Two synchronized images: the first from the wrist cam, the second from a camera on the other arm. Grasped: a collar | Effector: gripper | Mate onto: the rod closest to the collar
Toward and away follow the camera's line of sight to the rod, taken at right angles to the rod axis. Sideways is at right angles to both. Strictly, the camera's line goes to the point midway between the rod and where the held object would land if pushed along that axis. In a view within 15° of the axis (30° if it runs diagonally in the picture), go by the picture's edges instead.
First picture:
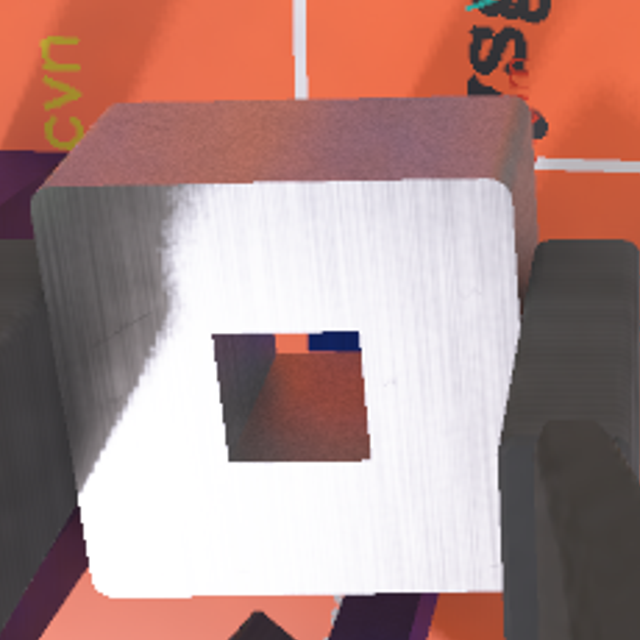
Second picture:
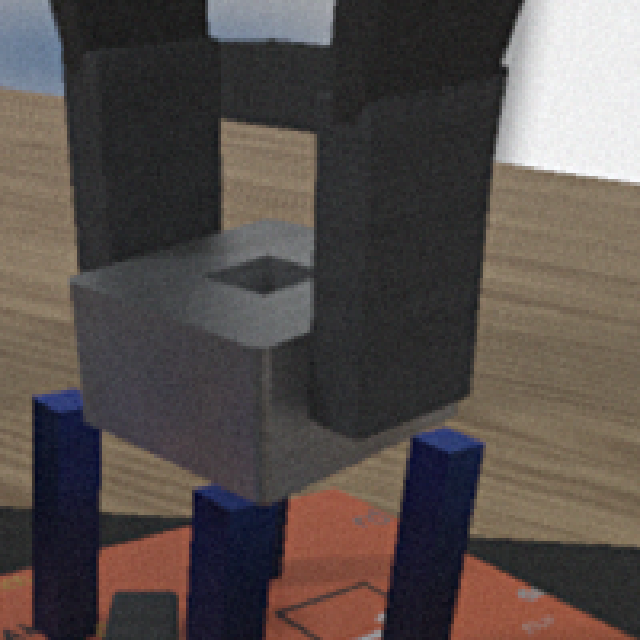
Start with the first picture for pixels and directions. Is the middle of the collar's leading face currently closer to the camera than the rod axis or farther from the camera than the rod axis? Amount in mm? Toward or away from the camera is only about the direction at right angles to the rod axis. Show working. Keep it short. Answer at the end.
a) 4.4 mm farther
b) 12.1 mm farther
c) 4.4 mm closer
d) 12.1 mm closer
The first picture: leading end at (335,294), rod at (352,311)
The second picture: leading end at (269,417), rod at (235,493)
Let g be the gap along the axis, d the offset away from the first picture's camera, and s the offset to the right in the first picture
s ≈ -2.1 mm
In the first picture it looks -0.7 mm out along the axis: 0.34 g + 0.94 d + 0.02 s = -0.7
In the second picture it looks 10.6 mm out along the axis: 0.92 g - 0.09 d - 0.38 s = 10.6
Solving: g = 10.2 mm, d = -4.4 mm
=> c
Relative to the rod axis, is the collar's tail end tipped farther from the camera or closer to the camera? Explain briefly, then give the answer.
Leading end at (335,294)
10 mm back along its center line: (315,343)
If it were straight, that would be at (315,328)
The difference has a component of 13.8 px farther from the camera
At about 11.14 px/mm, that's 13.8 / 11.14 = 1.2 mm
Its tail end leans asin(1.2 / 10) = 7° that way, so its leading end points closer to the camera
=> farther
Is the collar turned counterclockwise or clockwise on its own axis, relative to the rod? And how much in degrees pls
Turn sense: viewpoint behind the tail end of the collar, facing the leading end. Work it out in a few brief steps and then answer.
Across its leading end, its midline runs from (129,297) to (541,290)
Matched to the rod, that would run from (127,286) to (541,301)
So it's rolled about 4° counterclockwise
=> 4° counterclockwise
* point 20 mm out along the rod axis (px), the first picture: (315,381)
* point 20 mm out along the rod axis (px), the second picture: (246,352)
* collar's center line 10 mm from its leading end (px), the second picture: (267,348)
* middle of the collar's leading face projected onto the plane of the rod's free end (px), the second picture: (262,487)
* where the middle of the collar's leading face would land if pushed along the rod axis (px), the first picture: (353,262)
